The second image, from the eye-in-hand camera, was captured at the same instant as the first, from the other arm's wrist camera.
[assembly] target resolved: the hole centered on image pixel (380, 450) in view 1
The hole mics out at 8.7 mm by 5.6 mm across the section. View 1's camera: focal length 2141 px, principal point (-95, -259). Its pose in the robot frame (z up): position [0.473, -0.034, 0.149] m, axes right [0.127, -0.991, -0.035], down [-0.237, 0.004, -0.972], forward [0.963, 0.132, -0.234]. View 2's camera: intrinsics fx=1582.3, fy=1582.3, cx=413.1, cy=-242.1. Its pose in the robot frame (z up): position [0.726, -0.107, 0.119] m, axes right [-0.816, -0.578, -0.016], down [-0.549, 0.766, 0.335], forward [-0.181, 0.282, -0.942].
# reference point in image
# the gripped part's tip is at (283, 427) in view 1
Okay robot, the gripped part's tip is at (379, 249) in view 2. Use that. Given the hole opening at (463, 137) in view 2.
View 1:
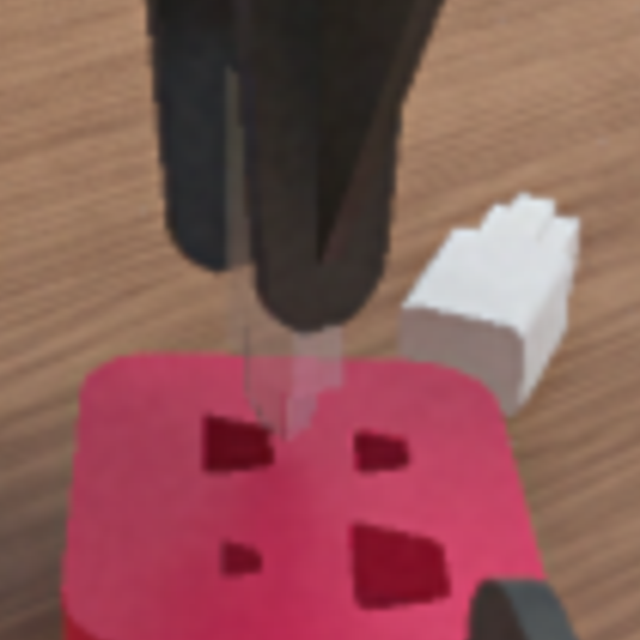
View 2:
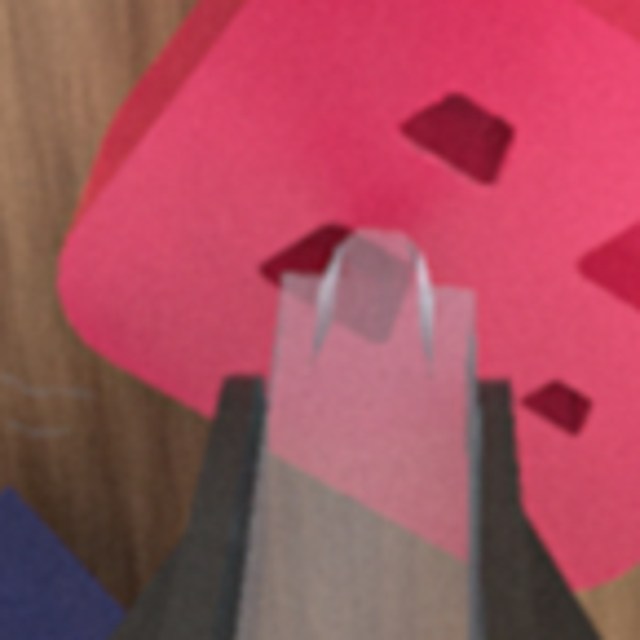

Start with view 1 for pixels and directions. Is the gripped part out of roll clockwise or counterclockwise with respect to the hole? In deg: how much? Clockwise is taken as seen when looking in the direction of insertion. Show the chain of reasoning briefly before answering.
Across its tip, its midline runs from (270, 430) to (296, 423)
Matched to the hole, that would run from (268, 426) to (299, 427)
So it's rolled about 30° counterclockwise
=> 30 degrees counterclockwise

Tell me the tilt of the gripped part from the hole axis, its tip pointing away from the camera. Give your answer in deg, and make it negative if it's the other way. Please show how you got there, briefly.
If it were straight, the gripped part would be seen about 59° from end-on
It's seen about 59° from end-on
Its back end leans 59 - 59 = 0°
=> 0

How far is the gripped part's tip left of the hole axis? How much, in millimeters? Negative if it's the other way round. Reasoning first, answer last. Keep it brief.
Tip at (283, 427), hole at (380, 450)
Gap along the axis ≈ 2.3 mm
Pushed straight in, it lands at (283, 445)
Its miss has a component of 97.5 px left
Scale that way ≈ 9.34 px/mm
Offset = 97.5 / 9.34 = 10.4 mm
=> +10.4
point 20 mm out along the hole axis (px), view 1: (384, 285)
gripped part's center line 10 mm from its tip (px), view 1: (284, 345)
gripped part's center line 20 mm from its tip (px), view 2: (368, 446)
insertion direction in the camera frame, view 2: [0.02, -0.33, 0.94]
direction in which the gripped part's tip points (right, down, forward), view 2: [0.02, -0.33, 0.94]
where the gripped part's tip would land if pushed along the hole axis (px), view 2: (380, 230)
